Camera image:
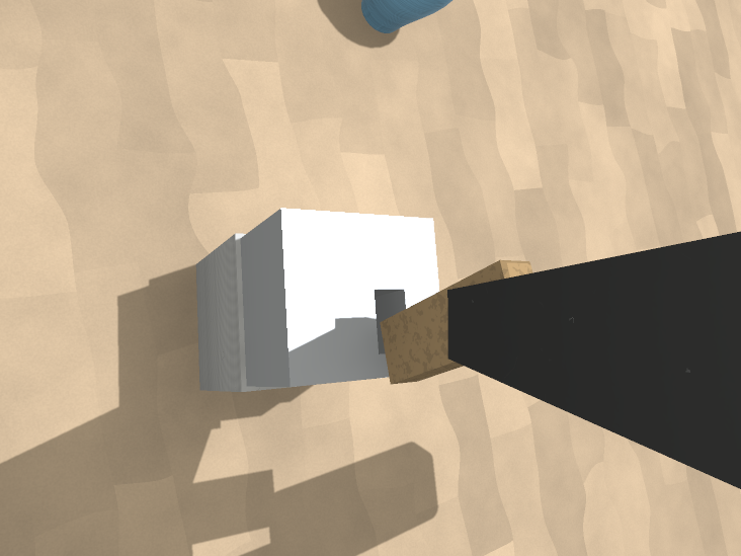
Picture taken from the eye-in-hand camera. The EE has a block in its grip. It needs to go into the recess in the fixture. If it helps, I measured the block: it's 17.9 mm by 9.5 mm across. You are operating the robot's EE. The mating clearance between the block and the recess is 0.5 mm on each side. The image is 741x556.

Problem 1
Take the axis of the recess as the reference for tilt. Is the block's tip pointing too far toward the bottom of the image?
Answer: Yes
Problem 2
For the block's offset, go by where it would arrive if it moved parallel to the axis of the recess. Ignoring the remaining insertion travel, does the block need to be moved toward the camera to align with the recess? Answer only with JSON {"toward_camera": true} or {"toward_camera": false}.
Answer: {"toward_camera": false}
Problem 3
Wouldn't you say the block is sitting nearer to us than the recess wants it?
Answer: Yes
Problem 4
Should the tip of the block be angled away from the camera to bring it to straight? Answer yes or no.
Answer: yes
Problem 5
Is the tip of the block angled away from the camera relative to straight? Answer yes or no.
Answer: no
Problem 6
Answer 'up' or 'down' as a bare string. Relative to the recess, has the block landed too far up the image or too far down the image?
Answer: down
